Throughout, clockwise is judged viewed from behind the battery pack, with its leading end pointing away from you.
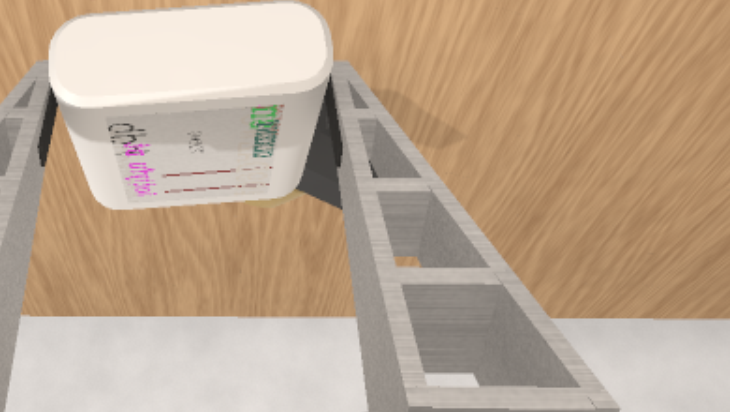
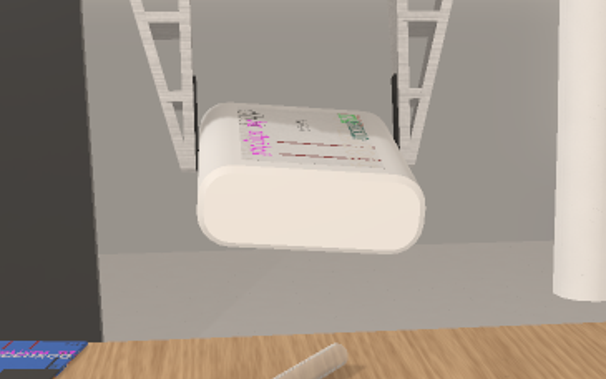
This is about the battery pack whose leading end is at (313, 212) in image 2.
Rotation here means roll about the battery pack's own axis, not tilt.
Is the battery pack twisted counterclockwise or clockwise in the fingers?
counterclockwise
